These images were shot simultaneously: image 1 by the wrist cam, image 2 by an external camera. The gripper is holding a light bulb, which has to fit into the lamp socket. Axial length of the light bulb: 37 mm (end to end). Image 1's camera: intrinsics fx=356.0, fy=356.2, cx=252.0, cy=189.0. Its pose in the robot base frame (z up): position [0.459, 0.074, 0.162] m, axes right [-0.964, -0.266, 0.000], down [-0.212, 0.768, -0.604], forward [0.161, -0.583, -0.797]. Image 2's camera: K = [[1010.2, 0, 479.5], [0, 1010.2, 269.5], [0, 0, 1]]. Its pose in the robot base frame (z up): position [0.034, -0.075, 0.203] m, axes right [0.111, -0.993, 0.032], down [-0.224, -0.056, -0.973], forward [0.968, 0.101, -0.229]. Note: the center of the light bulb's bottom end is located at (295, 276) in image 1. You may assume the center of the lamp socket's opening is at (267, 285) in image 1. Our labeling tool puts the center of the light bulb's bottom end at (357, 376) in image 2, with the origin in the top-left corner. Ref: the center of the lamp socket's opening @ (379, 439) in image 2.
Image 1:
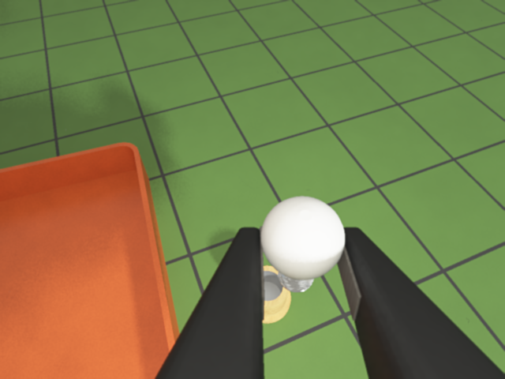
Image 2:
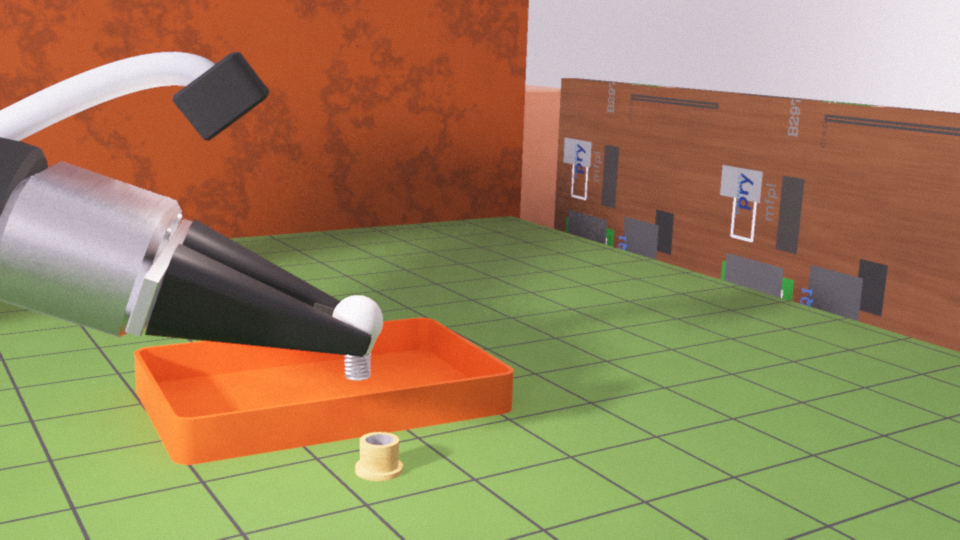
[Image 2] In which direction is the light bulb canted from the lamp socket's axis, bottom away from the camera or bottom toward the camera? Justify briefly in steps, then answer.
Bottom at (357, 376)
30 mm back along its center line: (357, 312)
If it were straight, that would be at (357, 312)
The difference has a component of 0.5 px away from the camera
At about 0.61 px/mm, that's 0.5 / 0.61 = 0.8 mm
Its tail end leans asin(0.8 / 30) = 2° that way, so its bottom points toward the camera
So: Toward

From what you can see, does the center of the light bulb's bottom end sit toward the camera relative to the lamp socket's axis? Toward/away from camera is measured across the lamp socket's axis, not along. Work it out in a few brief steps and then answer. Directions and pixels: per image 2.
Image 2: bottom at (357, 376), lamp socket at (379, 439)
Image 1: bottom at (295, 276), lamp socket at (267, 285)
Let g be the gap along the axis, d the offset away from image 2's camera, and s the offset to the right in image 2
s ≈ -10.2 mm
In image 2 it looks 28.1 mm out along the axis: 0.92 g + 0.39 d = 28.1
In image 1 it looks 9.1 mm across the axis (right is positive): -1.0 d - 0.05 s = 9.1
Solving: g = 34.2 mm, d = -8.6 mm
So: Yes

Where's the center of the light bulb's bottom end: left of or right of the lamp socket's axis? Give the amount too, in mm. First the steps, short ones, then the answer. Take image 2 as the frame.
Bottom at (357, 376), lamp socket at (379, 439)
Gap along the axis ≈ 34.1 mm
Pushed straight in, it lands at (357, 447)
Its miss has a component of 22.1 px left
Scale that way ≈ 2.17 px/mm
Offset = 22.1 / 2.17 = 10.2 mm
So: 10.2 mm left
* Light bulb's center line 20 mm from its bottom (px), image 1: (300, 247)
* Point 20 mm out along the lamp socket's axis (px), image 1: (269, 265)
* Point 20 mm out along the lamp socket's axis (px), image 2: (379, 399)
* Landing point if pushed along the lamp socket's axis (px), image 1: (287, 310)

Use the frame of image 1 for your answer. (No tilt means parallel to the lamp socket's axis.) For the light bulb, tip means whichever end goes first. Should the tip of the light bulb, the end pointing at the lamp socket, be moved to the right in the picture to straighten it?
No

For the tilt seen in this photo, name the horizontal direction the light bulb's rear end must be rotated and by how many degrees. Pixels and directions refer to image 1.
Right, 2°
